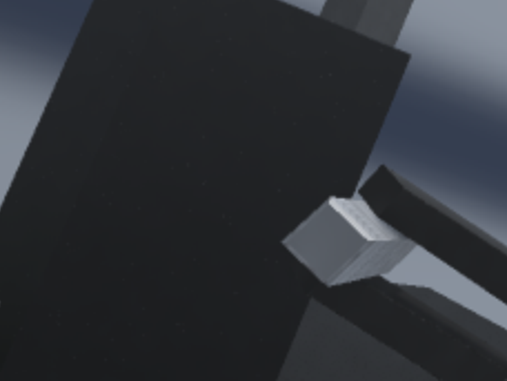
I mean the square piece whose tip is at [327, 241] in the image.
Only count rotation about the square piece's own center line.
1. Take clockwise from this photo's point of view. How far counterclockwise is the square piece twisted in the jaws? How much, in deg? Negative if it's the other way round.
-5
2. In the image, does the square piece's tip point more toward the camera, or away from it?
Toward
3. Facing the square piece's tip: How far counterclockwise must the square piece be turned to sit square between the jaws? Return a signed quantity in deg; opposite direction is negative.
5
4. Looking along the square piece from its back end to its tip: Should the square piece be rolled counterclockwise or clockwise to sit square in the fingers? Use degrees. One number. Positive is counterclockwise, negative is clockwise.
-5
